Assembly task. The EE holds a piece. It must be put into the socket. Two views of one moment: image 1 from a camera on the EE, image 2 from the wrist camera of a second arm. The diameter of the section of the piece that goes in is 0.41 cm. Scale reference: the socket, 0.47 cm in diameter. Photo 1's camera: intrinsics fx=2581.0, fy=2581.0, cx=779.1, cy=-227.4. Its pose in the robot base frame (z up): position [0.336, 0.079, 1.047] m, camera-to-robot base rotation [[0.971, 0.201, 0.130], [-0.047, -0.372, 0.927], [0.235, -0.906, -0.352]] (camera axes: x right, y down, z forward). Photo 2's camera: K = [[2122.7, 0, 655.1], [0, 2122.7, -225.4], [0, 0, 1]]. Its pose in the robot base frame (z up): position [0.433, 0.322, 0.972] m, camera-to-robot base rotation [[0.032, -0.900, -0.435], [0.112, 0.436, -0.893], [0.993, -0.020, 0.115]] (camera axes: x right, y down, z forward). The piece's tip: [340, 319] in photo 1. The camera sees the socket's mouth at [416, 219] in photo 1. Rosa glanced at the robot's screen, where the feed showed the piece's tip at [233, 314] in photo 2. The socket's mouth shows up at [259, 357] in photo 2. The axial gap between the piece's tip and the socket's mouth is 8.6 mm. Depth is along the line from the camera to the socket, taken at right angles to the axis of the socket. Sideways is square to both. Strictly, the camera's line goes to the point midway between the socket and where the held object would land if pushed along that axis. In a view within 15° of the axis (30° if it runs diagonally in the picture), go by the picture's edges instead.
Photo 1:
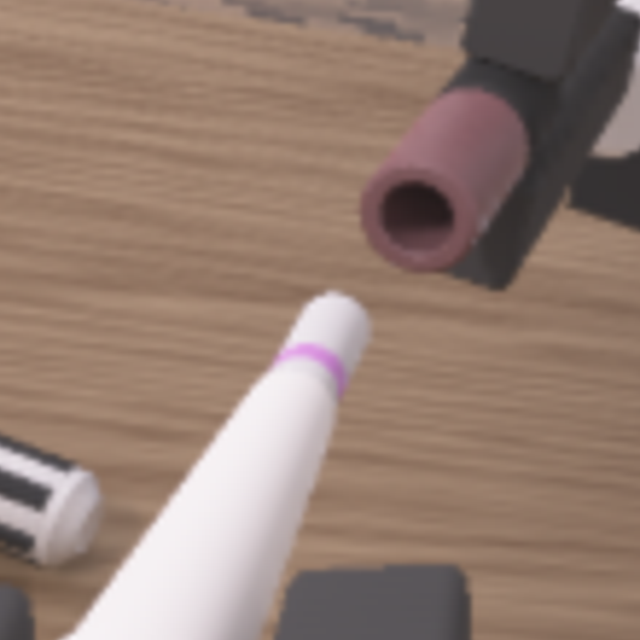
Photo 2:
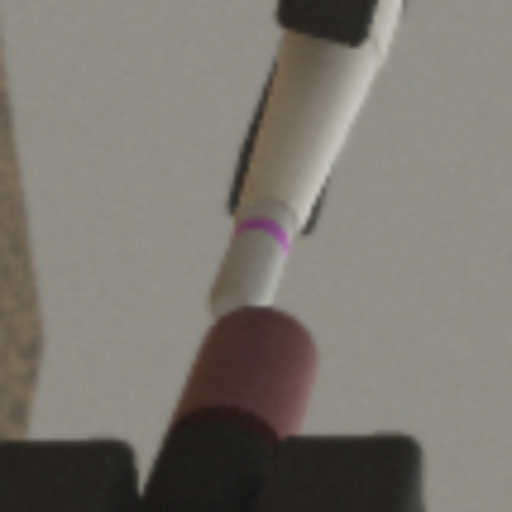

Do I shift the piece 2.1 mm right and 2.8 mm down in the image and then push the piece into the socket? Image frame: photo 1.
Not yet. That move goes the wrong way. Tilt the piece's rear end 5.4° left, pivoting on its tip. Move the piece 2.1 mm right and 2.8 mm up in the image. Then slide it straight in.
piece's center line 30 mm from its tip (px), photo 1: [196, 592]
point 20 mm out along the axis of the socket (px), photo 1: [309, 365]
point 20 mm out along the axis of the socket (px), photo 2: [305, 223]
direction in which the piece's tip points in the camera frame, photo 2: [-0.02, 0.31, -0.95]
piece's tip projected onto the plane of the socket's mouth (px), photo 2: [209, 377]
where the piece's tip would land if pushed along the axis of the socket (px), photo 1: [384, 259]
